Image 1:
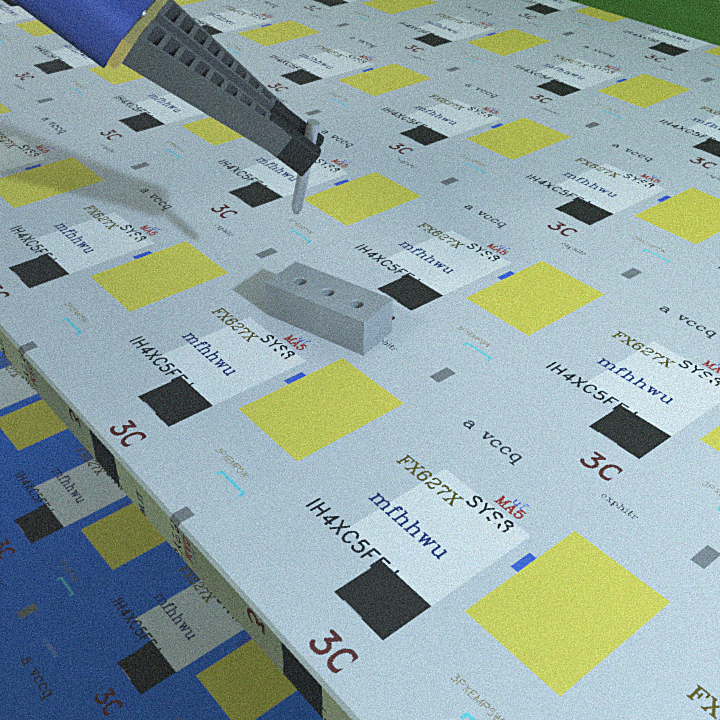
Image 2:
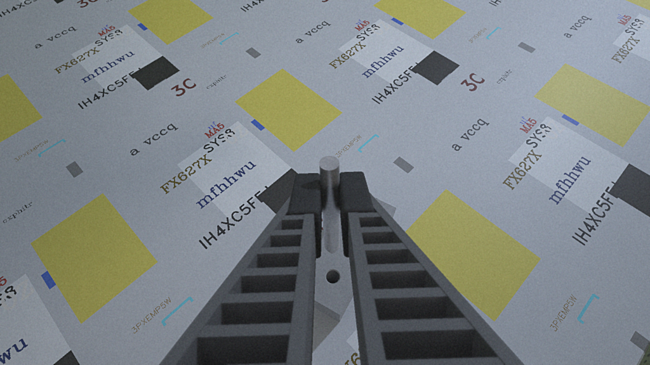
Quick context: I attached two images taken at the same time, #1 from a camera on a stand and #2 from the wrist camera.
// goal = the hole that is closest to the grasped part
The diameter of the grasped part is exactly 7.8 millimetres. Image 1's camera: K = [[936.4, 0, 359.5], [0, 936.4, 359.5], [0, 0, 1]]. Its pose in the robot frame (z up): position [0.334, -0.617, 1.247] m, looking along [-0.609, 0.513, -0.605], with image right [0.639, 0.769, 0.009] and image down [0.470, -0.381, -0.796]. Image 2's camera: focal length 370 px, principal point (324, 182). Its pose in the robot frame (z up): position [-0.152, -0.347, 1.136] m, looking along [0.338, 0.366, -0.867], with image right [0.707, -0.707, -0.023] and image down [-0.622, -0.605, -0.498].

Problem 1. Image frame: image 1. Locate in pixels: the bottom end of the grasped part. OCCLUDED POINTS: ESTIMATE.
(295, 212)
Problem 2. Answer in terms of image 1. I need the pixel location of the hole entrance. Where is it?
(299, 281)
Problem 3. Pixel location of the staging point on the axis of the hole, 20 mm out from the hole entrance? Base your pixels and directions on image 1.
(298, 255)
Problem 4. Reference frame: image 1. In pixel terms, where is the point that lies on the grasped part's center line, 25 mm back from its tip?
(302, 178)
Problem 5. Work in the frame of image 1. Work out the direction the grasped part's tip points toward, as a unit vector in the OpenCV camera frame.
[-0.21, 0.77, 0.60]
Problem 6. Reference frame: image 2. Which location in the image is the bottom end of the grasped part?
(332, 250)
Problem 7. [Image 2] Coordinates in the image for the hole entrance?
(332, 276)
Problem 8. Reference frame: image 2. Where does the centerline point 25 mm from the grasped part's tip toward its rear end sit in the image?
(331, 221)
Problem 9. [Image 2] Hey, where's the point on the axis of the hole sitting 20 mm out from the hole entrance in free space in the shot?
(332, 267)
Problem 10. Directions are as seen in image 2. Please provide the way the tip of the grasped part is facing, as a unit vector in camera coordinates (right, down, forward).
[0.03, 0.66, 0.75]
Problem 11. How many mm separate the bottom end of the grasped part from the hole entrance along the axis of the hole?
52.1 mm
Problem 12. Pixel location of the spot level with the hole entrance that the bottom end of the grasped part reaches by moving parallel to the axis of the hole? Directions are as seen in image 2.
(332, 278)
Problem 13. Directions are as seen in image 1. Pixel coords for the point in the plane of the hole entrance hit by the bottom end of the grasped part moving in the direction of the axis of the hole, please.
(298, 280)
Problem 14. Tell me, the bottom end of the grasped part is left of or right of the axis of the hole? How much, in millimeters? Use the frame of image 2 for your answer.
0.0 mm
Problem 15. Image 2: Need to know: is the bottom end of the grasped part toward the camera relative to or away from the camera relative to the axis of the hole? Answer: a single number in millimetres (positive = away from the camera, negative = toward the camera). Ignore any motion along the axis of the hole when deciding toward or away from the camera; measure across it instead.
-1.0
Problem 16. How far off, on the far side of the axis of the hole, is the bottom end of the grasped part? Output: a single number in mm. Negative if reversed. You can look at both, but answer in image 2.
-1.0
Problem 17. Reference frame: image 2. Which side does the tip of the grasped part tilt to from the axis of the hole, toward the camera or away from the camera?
Toward
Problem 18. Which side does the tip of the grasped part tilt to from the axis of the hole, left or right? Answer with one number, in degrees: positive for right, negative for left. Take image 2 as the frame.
0
